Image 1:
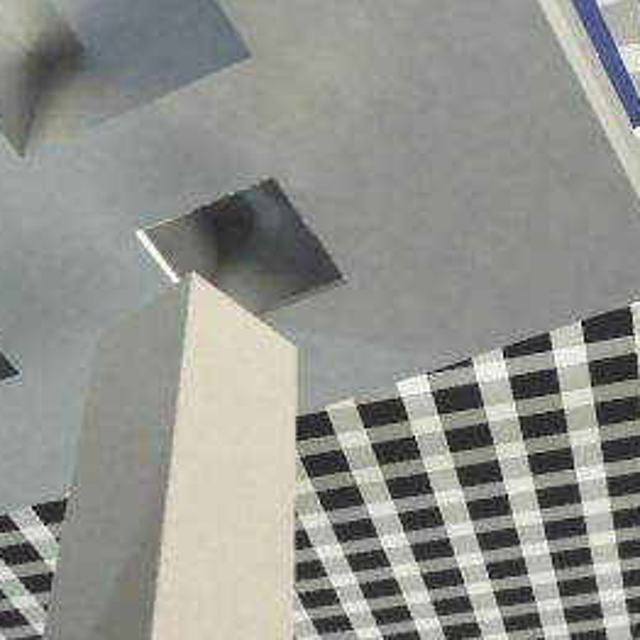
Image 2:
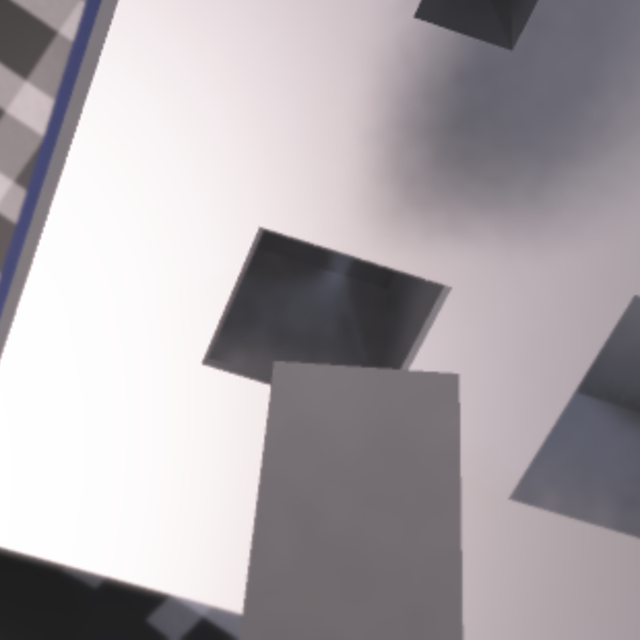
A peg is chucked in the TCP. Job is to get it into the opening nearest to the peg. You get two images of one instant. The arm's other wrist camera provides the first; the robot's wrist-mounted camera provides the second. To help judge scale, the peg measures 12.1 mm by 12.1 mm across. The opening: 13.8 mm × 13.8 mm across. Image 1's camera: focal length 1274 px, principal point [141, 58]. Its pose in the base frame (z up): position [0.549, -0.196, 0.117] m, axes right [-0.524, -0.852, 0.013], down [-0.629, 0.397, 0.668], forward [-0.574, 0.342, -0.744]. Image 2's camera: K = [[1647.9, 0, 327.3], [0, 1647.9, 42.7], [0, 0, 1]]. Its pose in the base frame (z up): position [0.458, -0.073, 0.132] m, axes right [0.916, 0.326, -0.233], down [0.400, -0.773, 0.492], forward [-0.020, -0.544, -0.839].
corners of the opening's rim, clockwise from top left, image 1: [141, 234], [273, 180], [342, 281], [214, 328]
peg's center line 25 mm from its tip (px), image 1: [169, 611]
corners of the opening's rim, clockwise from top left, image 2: [263, 232], [444, 289], [379, 414], [207, 362]
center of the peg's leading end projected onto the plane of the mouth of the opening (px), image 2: [371, 311]
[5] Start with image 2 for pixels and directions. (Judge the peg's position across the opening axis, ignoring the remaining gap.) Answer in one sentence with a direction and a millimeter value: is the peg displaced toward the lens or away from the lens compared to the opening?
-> It is displaced 2 mm toward the lens.
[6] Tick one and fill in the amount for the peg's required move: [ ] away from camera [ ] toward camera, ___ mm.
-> Away from camera, 2 mm
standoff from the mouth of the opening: 12 mm
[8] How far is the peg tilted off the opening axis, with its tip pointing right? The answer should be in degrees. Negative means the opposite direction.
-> -1
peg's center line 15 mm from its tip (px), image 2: [351, 617]
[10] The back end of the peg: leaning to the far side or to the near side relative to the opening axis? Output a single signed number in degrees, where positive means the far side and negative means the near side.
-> -2
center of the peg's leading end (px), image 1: [196, 343]
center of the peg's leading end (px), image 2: [362, 434]
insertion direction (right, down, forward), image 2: [0.08, -0.55, 0.83]
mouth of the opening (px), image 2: [323, 326]
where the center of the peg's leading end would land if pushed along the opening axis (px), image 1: [201, 249]
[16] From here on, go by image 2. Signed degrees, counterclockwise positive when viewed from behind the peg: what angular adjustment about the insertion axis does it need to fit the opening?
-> -17
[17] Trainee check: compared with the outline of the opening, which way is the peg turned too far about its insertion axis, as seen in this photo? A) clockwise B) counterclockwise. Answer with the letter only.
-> B
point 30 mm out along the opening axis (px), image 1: [238, 533]
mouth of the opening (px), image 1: [242, 258]
